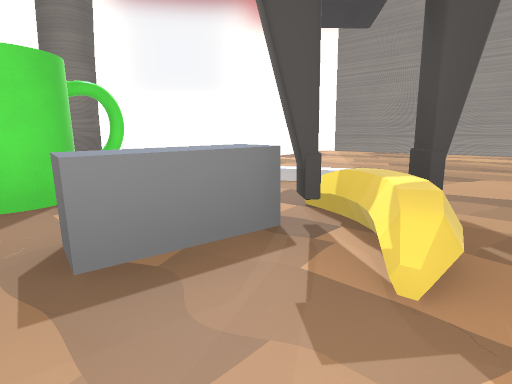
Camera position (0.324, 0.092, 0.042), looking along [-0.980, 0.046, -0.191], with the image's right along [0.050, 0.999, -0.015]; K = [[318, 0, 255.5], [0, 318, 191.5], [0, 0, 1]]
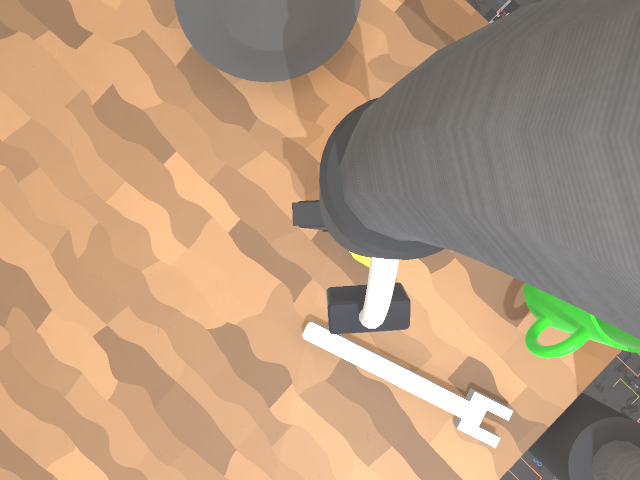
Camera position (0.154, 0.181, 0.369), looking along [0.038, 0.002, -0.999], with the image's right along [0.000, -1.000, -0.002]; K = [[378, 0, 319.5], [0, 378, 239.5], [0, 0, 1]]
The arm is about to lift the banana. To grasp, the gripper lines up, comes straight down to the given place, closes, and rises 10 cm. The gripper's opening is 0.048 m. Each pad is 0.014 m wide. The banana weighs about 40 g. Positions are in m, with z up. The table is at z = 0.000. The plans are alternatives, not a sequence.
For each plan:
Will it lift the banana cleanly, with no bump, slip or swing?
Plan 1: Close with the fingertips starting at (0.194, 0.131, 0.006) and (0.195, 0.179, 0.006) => Yes.
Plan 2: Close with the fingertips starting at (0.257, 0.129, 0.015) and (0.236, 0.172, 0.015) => No.
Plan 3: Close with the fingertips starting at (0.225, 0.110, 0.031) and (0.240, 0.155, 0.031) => No.
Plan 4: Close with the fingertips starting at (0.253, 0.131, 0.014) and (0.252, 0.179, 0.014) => No.
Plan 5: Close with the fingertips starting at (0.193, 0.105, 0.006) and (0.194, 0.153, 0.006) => No.
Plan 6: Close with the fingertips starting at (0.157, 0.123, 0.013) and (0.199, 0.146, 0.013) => No.
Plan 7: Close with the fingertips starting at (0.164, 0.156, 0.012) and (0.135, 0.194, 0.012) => No.
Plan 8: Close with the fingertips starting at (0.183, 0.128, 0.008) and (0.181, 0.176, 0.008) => Yes.
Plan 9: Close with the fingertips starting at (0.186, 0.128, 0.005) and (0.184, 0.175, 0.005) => Yes.
